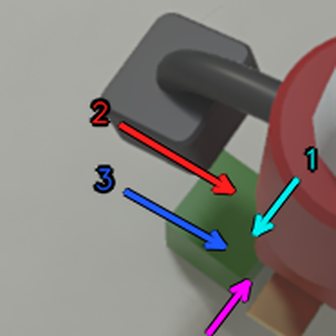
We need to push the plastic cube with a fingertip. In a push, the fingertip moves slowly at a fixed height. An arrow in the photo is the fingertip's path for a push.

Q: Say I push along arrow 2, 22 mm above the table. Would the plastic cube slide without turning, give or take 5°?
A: No.
